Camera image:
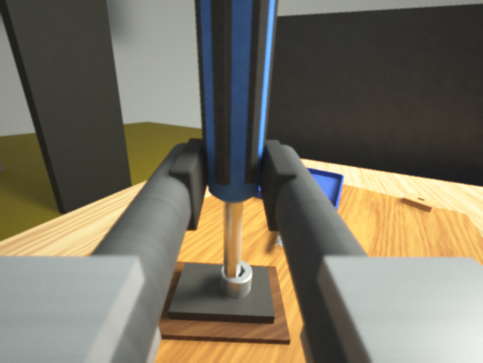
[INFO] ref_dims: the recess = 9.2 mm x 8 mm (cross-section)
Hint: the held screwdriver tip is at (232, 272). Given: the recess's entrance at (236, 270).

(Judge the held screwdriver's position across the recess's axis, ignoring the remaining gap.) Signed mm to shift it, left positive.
-2.5 mm

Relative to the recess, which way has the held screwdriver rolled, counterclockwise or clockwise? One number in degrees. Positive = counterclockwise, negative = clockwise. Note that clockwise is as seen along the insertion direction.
2

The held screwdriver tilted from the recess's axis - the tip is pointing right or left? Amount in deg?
right, 2°

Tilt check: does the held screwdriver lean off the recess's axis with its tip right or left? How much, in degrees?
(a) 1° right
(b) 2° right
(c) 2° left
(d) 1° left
b

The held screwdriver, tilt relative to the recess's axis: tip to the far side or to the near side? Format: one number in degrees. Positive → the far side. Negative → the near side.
7

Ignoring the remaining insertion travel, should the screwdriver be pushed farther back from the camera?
Yes.

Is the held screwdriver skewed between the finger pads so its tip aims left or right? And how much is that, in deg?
0°

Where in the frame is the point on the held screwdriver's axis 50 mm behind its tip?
(233, 190)

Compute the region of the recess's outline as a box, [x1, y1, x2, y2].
[228, 264, 244, 276]

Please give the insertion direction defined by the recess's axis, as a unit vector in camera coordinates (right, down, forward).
[-0.06, 0.93, 0.37]

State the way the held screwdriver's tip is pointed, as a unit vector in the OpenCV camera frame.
[-0.03, 0.88, 0.47]

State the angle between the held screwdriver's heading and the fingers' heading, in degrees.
90°

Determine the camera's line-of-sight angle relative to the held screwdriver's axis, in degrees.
38°

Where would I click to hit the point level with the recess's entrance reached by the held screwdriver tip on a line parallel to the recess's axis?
(231, 277)

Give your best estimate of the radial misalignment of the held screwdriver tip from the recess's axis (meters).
0.0057 m
